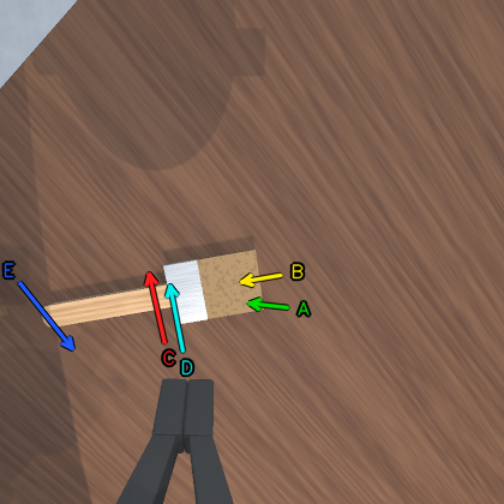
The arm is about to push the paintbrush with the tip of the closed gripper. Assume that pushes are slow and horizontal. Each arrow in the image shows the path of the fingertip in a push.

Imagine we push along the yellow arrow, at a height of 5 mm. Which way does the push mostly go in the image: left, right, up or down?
left

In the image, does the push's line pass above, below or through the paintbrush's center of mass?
Through it

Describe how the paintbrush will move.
It slides along with almost no turn.
